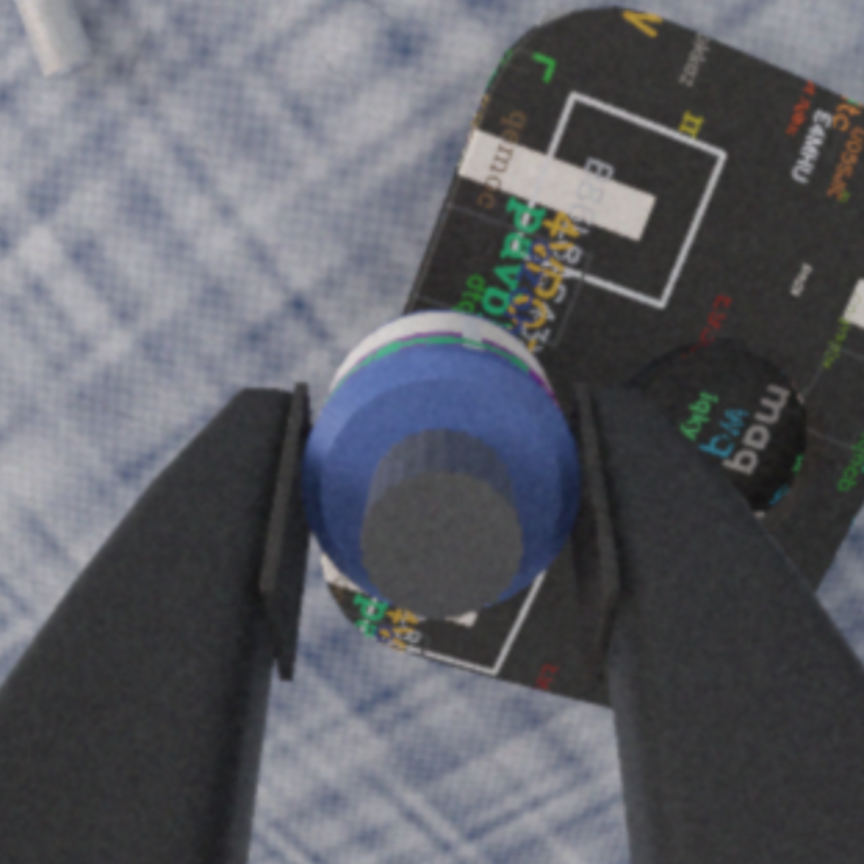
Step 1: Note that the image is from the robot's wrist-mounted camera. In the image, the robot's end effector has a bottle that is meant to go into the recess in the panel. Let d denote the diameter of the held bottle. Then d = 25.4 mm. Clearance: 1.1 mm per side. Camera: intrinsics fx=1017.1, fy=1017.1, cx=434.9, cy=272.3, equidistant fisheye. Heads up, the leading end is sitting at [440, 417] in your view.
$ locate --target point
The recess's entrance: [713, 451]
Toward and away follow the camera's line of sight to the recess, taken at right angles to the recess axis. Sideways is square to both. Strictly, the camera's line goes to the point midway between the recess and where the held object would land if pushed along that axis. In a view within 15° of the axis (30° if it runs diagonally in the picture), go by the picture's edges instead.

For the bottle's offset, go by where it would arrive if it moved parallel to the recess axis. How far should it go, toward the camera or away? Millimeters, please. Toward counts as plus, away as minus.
-22 mm
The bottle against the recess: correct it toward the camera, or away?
away
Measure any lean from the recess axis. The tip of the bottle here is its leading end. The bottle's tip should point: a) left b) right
b
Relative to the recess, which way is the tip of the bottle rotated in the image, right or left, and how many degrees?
Left, 2 degrees
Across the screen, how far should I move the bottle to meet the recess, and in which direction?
30 mm to the right
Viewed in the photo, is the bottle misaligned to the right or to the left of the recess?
Left
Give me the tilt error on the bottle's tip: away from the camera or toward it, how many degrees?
Away from the camera, 6°
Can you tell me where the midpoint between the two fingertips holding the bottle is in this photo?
[441, 433]
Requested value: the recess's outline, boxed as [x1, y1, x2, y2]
[610, 351, 811, 543]
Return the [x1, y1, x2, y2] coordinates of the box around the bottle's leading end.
[347, 324, 534, 504]
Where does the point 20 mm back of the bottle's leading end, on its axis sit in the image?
[440, 472]
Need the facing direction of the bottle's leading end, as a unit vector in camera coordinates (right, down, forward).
[0.00, -0.12, 0.99]
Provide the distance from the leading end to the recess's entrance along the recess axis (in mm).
12
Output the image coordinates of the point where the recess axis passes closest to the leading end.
[736, 490]
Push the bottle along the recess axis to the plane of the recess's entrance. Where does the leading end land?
[440, 382]
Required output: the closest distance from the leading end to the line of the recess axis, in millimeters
37
